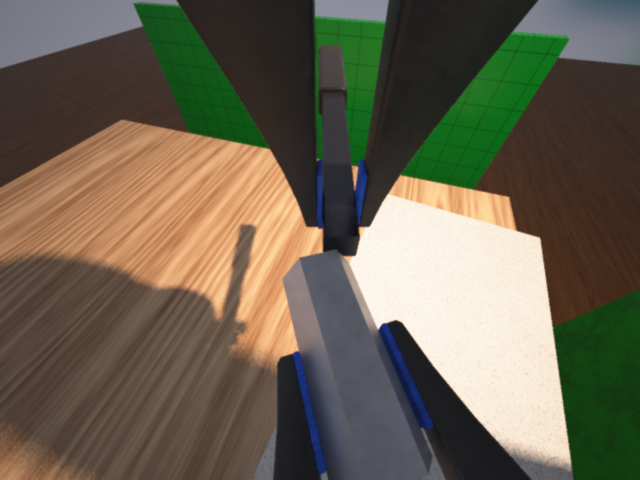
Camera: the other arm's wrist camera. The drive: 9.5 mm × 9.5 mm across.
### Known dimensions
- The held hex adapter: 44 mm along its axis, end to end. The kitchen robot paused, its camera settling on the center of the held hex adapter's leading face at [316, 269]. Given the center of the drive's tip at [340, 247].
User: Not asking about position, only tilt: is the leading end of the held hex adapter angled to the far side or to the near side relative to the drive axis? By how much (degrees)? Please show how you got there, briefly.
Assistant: If it were straight, the held hex adapter would be seen about 62° from end-on
It's seen about 62° from end-on
Its back end leans 62 - 62 = 0°
So: 0°
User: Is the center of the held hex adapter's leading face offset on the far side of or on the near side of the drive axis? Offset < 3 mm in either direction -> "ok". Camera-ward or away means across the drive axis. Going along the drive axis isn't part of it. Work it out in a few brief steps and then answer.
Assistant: Leading end at [316, 269], drive at [340, 247]
Gap along the axis ≈ 3.2 mm
Pushed straight on, it lands at [316, 259]
Its miss has a component of 12.1 px to the far side
Scale that way ≈ 1.91 px/mm
Offset = 12.1 / 1.91 = 6.3 mm
So: far side
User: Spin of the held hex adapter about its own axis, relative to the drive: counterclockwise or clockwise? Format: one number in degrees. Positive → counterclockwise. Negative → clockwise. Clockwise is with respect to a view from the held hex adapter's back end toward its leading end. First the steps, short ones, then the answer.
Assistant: Across its leading end, its midline runs from [291, 282] to [342, 255]
Matched to the drive, that would run from [286, 277] to [344, 261]
So it's rolled about 26° counterclockwise
So: 26
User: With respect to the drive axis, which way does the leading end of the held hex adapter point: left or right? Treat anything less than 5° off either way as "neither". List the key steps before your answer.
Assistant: Leading end at [316, 269]
30 mm back along its center line: [356, 390]
If it were straight, that would be at [314, 398]
The difference has a component of 42.1 px right
At about 4.81 px/mm, that's 42.1 / 4.81 = 8.8 mm
Its back end leans asin(8.8 / 30) = 17° that way, so its leading end points left
So: left
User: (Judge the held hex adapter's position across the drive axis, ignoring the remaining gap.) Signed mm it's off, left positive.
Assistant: 6.6 mm
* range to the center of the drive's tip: 6.4 cm
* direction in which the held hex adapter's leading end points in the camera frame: [-0.29, -0.77, 0.57]
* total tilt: 17°
